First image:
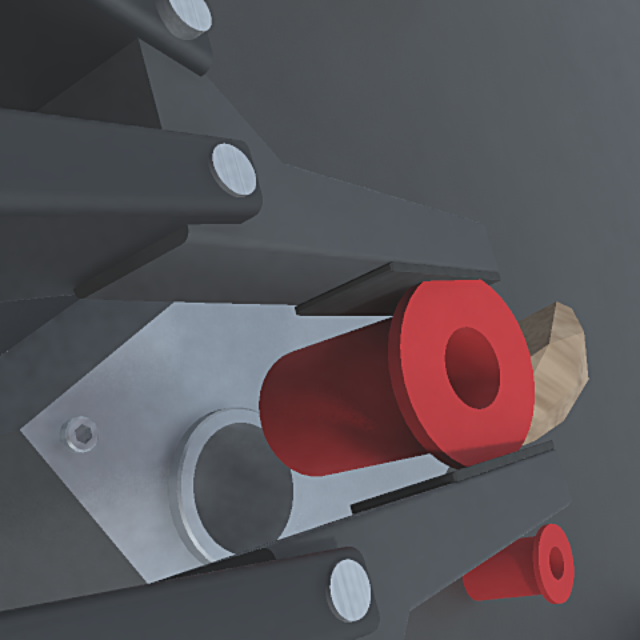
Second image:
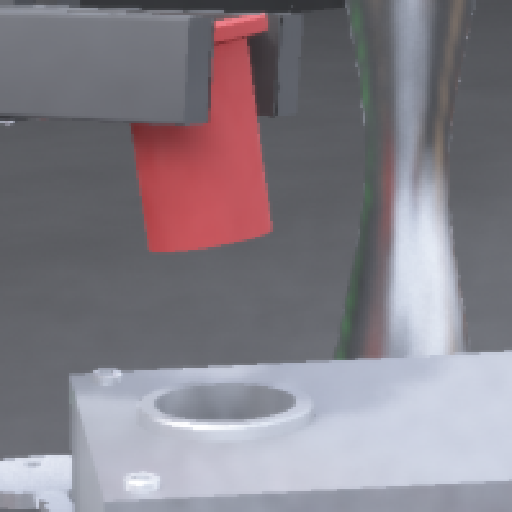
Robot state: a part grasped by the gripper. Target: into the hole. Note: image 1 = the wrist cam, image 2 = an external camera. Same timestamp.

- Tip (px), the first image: (313, 412)
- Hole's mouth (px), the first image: (246, 487)
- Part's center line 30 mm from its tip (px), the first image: (471, 368)
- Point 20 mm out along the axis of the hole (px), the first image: (343, 468)
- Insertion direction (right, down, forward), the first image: [-0.87, 0.23, 0.43]
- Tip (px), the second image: (210, 239)
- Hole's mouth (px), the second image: (224, 401)
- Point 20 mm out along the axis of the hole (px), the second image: (224, 267)
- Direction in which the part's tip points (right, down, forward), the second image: [0.17, 0.94, 0.30]
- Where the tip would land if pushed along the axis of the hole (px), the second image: (210, 383)
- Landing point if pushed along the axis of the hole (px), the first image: (205, 437)
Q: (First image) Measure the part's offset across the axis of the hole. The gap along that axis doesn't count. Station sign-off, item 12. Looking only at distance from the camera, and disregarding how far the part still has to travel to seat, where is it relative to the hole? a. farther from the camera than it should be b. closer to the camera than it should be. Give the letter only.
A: b
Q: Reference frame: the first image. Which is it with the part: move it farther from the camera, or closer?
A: Move it farther from the camera, 6.5 mm.
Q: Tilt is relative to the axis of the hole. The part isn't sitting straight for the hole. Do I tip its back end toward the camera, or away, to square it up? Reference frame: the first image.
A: Away
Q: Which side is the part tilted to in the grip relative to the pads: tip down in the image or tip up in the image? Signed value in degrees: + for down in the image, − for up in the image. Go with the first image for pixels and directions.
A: -5
